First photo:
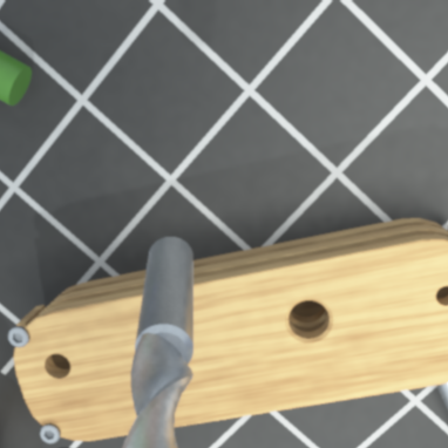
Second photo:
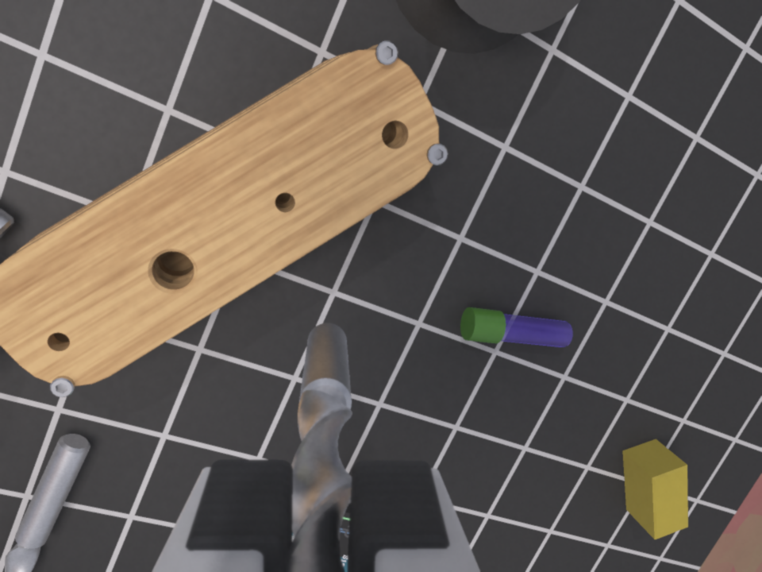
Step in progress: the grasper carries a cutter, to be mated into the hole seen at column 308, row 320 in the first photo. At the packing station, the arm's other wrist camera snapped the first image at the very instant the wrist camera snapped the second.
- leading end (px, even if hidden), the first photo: (171, 255)
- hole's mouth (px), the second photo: (172, 271)
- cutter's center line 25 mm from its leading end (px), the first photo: (167, 302)
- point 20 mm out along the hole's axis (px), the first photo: (312, 346)
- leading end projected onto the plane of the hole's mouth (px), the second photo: (313, 305)
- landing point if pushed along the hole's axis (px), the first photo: (186, 231)
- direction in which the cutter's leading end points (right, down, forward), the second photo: [-0.08, -0.20, 0.98]
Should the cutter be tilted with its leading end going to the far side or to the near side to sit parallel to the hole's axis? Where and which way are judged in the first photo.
far side
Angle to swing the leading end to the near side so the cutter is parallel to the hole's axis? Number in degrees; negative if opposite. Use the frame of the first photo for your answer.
-8
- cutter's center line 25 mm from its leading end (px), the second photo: (326, 371)
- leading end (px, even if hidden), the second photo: (327, 340)
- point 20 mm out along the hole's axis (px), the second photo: (167, 293)
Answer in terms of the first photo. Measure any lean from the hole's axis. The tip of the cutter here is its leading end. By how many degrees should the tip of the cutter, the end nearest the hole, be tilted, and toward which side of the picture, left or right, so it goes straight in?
8° to the right
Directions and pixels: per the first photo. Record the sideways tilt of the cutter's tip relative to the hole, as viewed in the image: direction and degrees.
Left, 8°
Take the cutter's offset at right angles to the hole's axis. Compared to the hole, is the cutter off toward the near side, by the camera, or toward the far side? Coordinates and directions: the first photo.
Toward the near side, 21 mm.
